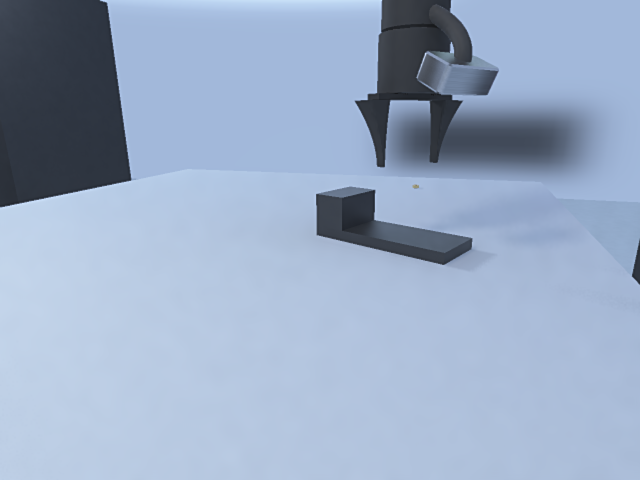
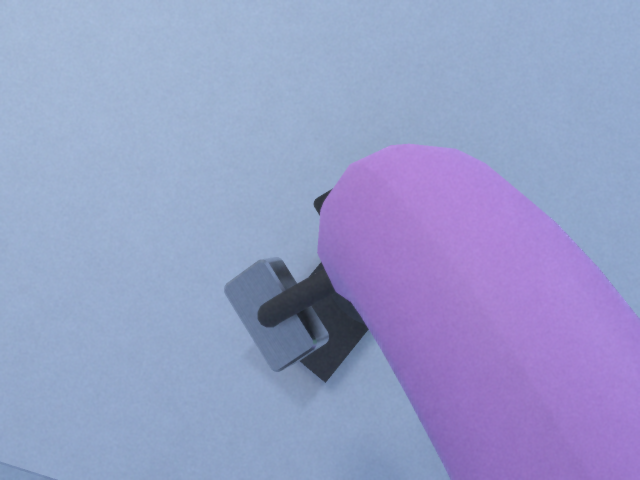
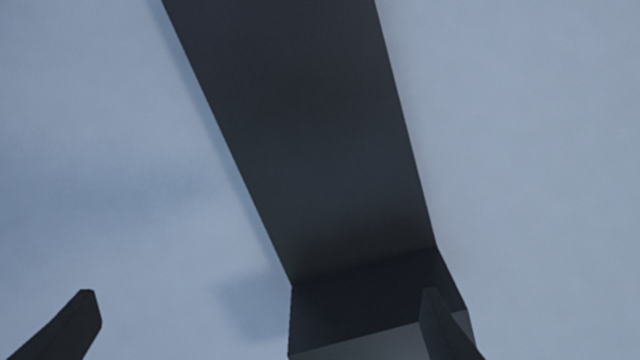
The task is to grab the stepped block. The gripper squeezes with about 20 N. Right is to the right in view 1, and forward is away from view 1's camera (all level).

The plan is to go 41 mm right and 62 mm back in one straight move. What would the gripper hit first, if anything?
Nothing
